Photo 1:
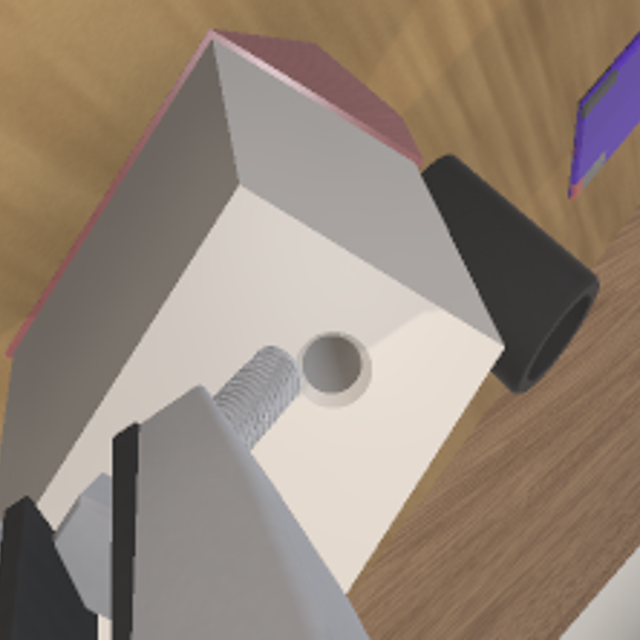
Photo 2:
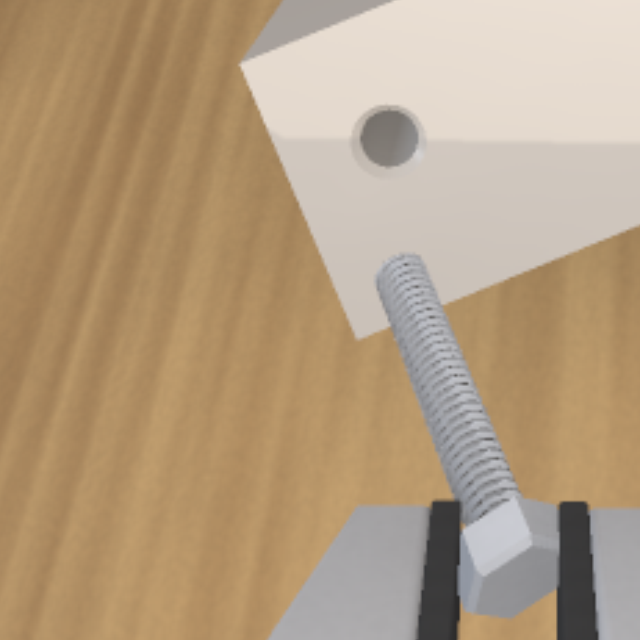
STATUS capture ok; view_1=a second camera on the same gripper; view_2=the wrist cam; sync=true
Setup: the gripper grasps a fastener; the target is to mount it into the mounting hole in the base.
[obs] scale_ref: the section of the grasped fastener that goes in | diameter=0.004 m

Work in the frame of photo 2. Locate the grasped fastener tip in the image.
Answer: [399, 271]

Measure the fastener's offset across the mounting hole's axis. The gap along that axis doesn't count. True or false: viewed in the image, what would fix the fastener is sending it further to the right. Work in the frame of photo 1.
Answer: True

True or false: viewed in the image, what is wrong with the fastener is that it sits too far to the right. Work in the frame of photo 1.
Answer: False

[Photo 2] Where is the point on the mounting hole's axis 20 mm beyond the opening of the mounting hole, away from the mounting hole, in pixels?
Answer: [355, 261]

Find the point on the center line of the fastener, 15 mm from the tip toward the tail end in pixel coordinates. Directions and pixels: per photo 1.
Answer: [176, 482]

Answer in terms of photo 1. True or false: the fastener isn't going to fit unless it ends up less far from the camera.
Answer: False

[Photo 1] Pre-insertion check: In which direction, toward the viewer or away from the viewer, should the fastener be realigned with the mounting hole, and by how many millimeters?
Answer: Away from the viewer, 5.6 mm

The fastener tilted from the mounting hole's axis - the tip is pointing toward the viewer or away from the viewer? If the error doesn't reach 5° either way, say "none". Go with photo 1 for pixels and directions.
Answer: away

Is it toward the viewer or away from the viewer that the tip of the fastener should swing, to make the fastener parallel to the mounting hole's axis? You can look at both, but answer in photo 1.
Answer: toward

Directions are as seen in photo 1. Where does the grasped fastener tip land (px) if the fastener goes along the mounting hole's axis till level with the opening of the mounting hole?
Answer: [266, 313]

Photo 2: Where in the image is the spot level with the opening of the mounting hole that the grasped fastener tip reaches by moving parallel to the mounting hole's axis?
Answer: [408, 224]

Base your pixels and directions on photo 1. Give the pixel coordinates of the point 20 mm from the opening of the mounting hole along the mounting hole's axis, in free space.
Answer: [382, 560]

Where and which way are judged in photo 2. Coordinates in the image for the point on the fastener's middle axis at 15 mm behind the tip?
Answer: [468, 448]

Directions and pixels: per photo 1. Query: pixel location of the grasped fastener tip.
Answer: [277, 373]

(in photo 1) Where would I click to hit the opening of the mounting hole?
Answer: [333, 370]

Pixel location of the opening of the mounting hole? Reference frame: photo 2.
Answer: [388, 142]
